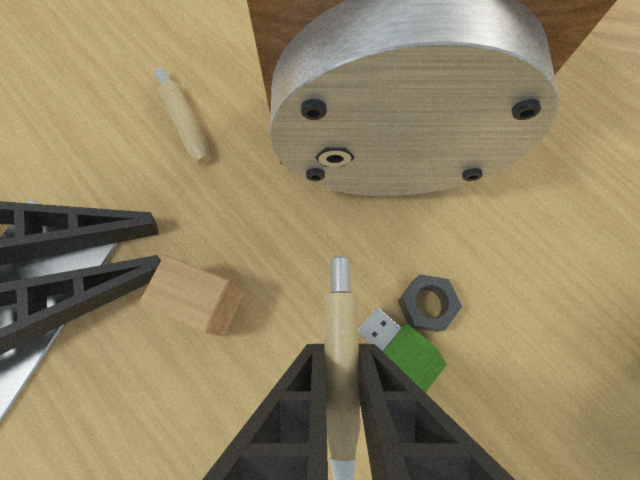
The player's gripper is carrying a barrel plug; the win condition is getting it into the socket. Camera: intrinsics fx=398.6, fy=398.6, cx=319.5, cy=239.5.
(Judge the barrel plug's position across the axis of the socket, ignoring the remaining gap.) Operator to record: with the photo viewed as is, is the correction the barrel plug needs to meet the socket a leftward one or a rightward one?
Leftward

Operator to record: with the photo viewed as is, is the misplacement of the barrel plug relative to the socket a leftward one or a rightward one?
Rightward

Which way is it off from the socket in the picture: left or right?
Right

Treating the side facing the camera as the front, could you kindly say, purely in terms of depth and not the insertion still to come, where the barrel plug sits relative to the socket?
In front of it
